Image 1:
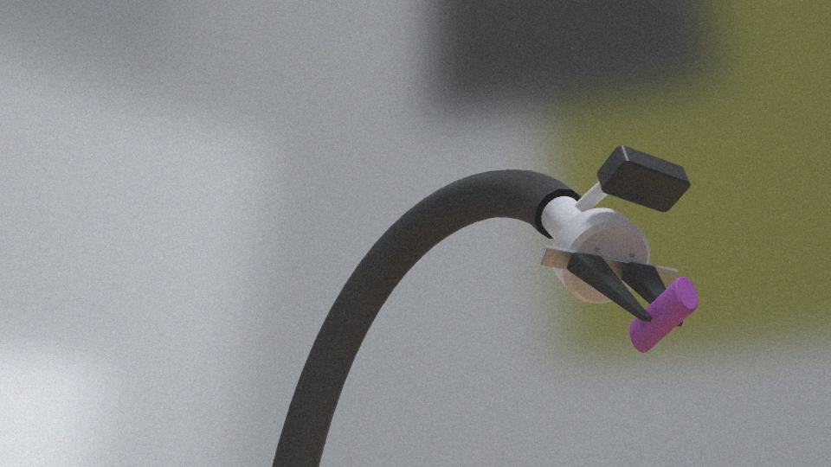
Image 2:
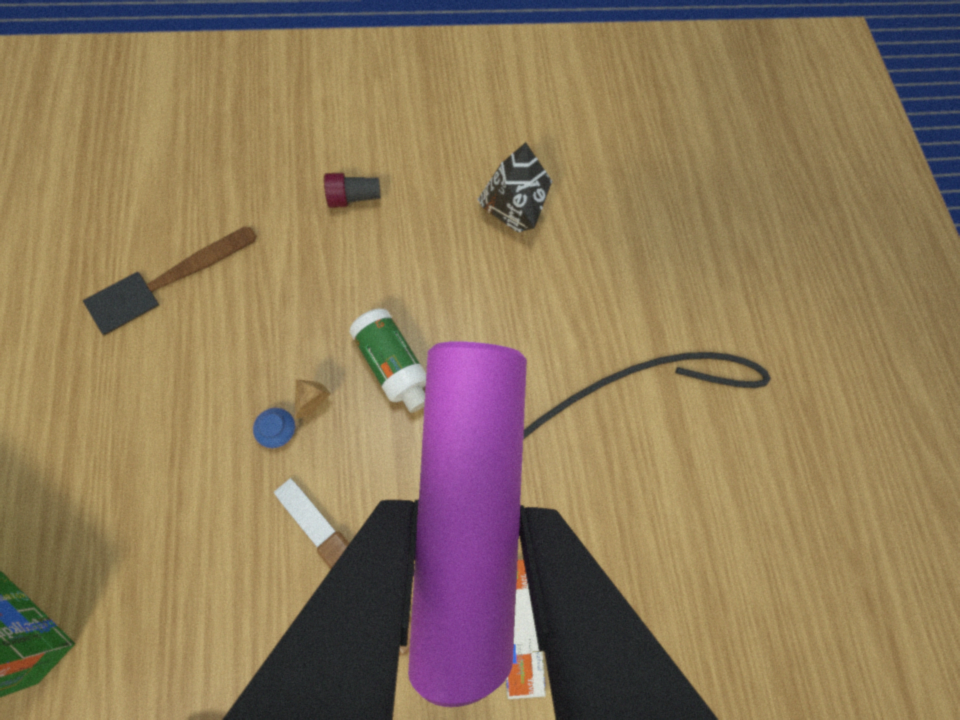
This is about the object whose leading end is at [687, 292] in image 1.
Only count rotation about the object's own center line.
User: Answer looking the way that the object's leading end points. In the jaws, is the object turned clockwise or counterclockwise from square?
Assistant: counterclockwise

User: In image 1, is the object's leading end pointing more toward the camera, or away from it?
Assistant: toward
